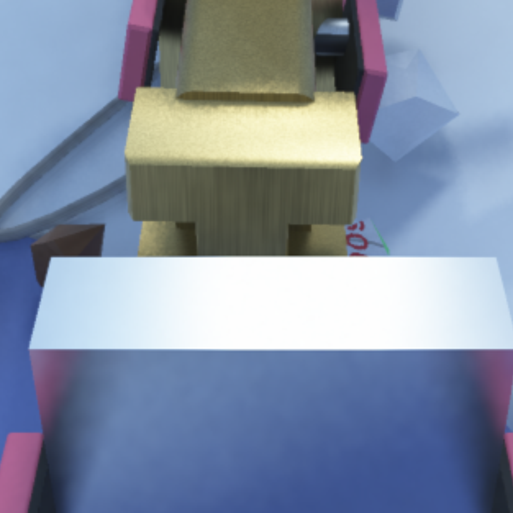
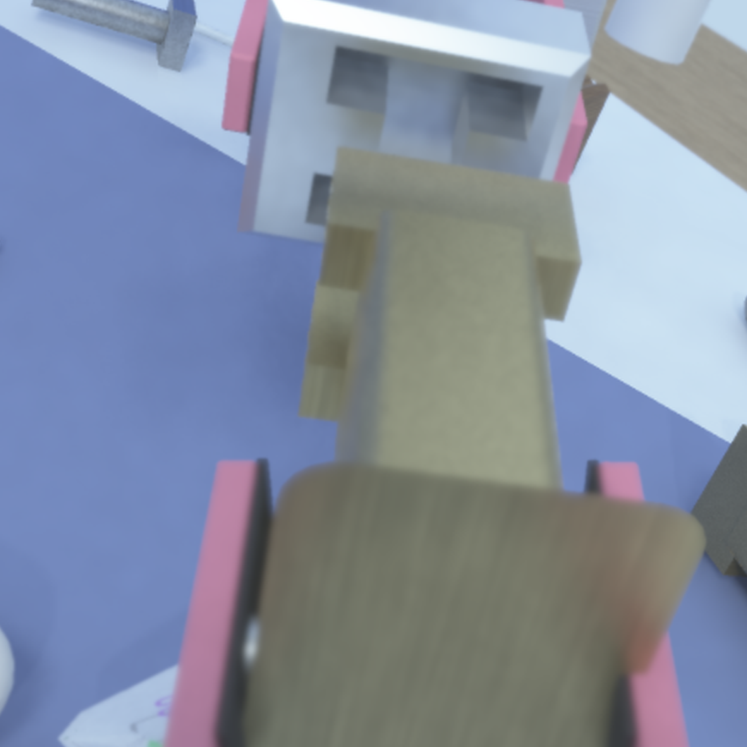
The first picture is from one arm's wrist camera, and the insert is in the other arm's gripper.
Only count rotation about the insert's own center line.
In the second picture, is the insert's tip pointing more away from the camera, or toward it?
away
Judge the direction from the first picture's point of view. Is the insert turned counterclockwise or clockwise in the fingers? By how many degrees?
counterclockwise, 10°
